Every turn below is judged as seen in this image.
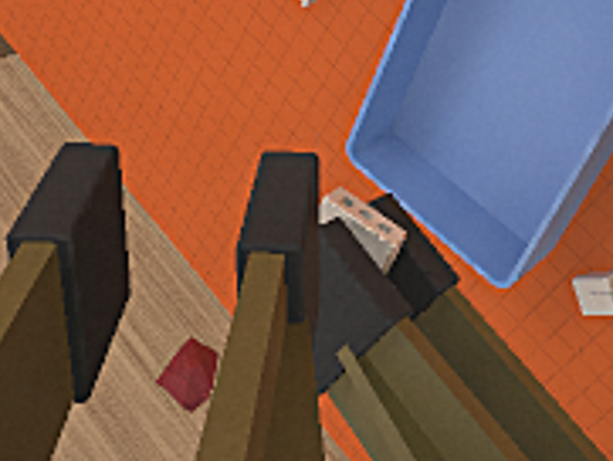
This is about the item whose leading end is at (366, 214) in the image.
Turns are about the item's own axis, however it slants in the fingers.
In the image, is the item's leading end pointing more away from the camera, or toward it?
toward
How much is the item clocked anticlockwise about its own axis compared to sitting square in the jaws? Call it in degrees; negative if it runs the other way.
8
